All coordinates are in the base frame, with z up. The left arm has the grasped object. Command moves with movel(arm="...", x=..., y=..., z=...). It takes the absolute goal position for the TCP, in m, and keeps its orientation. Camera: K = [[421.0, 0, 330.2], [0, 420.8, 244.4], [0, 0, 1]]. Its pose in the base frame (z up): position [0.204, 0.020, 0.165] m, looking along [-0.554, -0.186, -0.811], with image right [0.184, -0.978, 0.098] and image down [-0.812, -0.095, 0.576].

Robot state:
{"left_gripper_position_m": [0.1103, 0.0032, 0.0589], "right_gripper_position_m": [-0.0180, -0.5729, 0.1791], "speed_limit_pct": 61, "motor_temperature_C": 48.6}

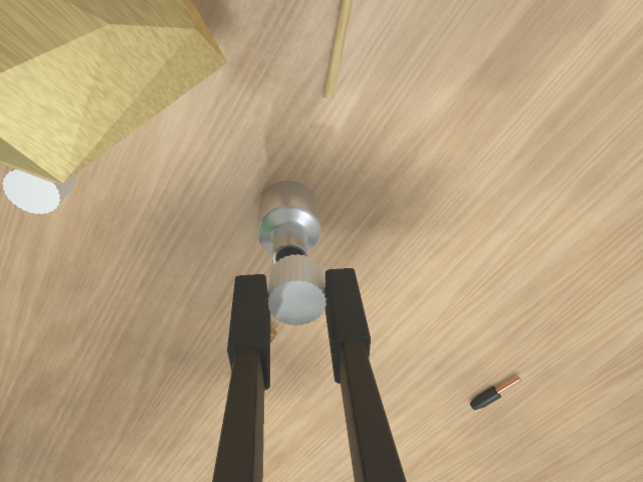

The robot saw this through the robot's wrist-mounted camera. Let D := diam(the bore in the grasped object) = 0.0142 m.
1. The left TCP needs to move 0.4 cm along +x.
movel(arm="left", x=0.1143, y=0.0032, z=0.0589)
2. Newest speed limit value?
61%
